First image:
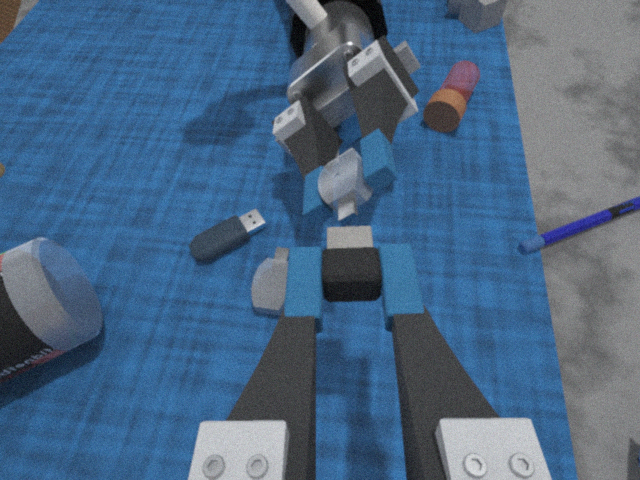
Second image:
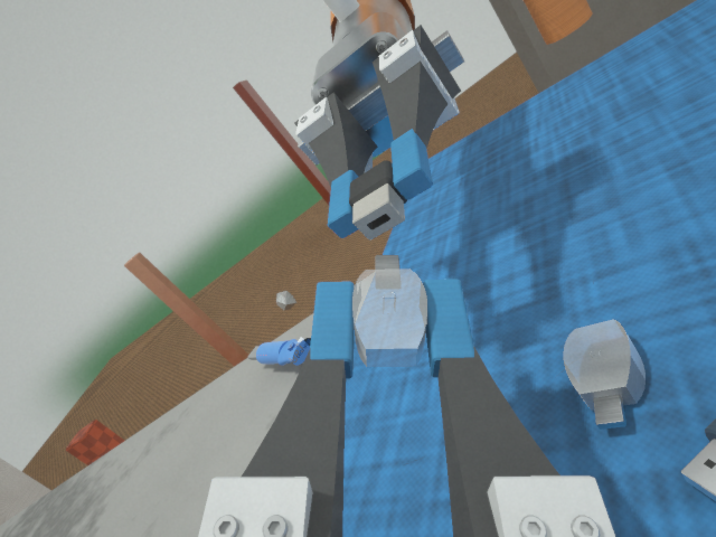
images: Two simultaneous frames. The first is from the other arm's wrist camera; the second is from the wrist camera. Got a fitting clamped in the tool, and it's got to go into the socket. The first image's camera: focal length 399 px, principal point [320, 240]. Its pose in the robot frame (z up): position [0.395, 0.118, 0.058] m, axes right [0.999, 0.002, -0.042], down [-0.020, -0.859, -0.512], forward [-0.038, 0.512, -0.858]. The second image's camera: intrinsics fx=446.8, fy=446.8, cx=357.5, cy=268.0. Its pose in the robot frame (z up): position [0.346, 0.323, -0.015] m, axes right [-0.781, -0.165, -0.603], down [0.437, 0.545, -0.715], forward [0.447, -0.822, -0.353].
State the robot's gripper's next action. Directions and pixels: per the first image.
Twist the fitting 35° counterclockwise, as seen from its tail end. Move the fitting 4.2 mm closer to the camera. Then slide it straight in.
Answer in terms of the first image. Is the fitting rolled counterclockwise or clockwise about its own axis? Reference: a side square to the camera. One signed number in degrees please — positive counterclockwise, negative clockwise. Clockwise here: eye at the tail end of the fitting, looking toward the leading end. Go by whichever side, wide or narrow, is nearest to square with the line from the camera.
-33
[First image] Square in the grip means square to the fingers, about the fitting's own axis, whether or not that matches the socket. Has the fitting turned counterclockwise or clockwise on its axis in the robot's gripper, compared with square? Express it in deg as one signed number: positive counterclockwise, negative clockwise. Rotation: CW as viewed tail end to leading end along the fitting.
0
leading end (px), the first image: [348, 218]
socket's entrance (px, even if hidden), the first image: [349, 236]
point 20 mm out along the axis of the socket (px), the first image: [347, 199]
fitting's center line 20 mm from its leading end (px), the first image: [346, 186]
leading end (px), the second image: [386, 257]
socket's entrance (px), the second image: [378, 222]
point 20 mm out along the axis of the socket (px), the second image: [379, 263]
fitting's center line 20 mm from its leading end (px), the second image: [389, 306]
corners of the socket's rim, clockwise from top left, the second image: [366, 224], [385, 213], [391, 219], [371, 230]
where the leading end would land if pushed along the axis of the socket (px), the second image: [385, 229]
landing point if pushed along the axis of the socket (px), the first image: [349, 244]
